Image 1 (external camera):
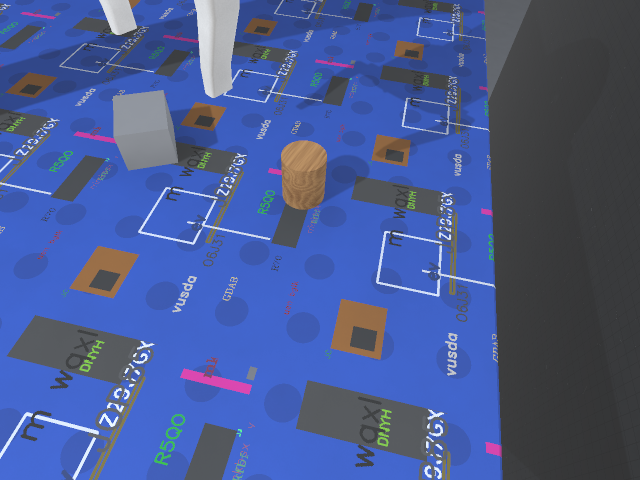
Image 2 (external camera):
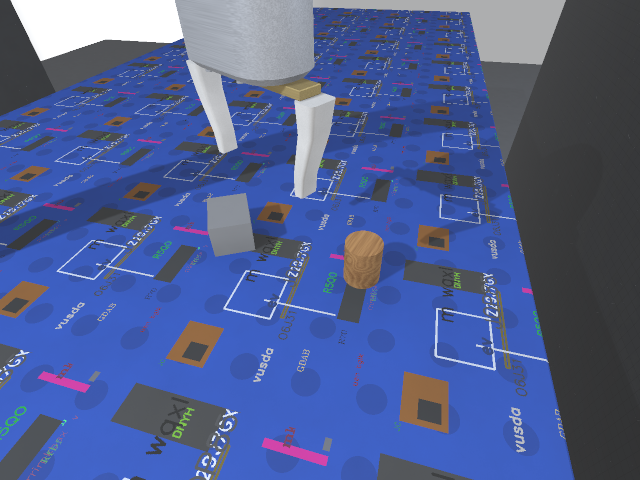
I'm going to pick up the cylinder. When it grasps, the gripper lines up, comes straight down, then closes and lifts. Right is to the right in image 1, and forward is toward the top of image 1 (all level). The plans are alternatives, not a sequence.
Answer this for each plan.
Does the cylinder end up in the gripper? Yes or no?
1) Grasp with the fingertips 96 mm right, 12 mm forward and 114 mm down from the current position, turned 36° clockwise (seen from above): Yes
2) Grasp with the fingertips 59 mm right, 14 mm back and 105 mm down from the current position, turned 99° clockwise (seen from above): No
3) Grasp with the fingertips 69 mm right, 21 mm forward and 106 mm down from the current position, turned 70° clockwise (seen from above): No
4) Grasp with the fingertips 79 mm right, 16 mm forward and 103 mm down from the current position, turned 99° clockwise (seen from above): Yes
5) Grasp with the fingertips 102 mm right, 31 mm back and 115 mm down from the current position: No
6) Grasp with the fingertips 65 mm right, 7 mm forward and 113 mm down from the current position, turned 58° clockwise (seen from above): No
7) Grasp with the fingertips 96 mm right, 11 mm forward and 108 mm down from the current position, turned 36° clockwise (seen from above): Yes
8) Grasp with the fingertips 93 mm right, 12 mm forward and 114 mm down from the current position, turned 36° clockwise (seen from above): Yes
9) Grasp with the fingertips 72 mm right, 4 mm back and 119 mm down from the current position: No
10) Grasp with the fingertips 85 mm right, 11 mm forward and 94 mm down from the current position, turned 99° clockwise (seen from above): Yes
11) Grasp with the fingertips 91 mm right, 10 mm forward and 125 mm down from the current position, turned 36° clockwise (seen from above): Yes
